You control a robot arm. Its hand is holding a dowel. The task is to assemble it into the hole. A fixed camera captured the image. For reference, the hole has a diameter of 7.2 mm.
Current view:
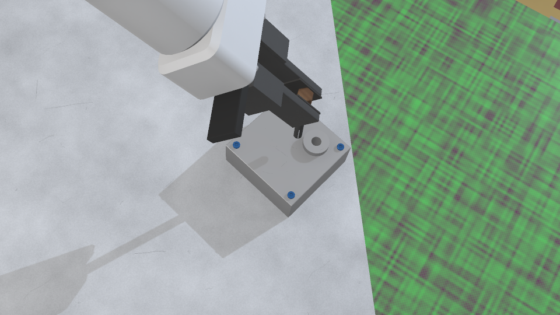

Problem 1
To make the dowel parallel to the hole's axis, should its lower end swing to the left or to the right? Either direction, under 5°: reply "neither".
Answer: neither

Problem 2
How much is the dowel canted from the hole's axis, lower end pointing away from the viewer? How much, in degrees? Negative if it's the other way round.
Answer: -1
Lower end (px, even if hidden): x=297, y=135
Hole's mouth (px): x=316, y=141
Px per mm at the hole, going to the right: 1.4
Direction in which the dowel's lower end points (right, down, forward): [-0.06, 0.42, 0.91]
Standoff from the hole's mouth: 7.2 mm
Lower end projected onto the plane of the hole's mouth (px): x=296, y=139
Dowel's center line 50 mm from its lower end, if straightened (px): x=305, y=101
